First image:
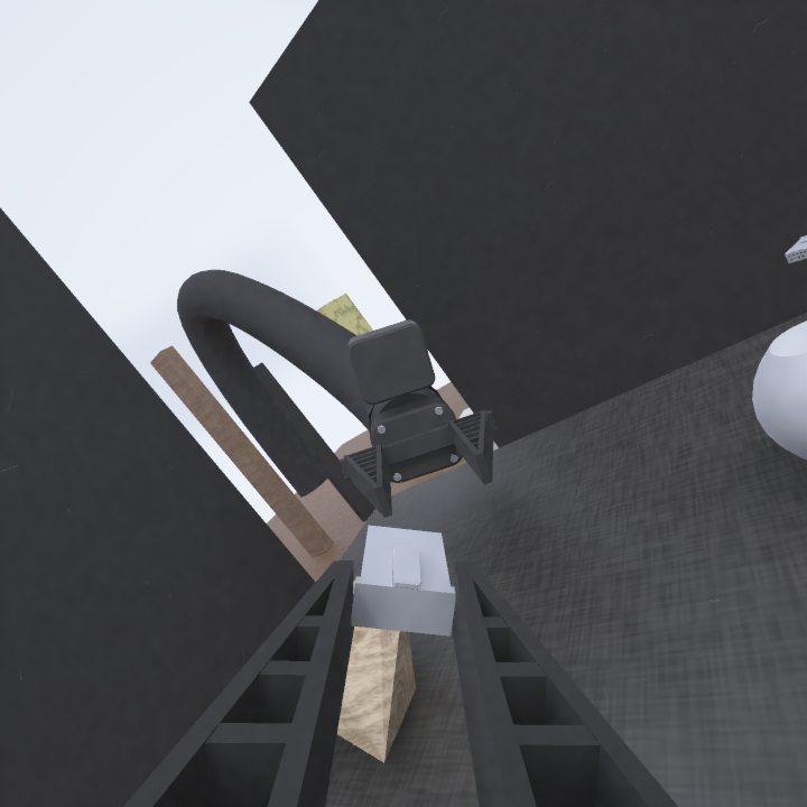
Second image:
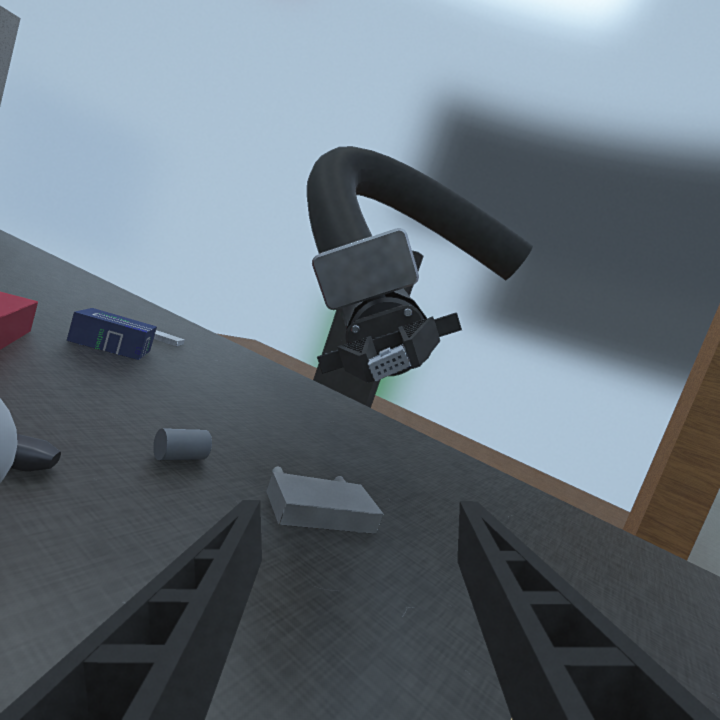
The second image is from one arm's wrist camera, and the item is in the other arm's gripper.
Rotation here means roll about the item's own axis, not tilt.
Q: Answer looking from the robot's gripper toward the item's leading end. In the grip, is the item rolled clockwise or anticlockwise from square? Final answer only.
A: clockwise
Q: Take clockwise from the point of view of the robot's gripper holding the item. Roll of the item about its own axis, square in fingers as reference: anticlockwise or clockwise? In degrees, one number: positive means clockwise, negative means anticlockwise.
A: 7
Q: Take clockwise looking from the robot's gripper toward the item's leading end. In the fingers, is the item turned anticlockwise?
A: no
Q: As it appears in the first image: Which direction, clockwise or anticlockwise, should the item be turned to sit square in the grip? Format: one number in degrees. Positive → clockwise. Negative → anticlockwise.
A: -7
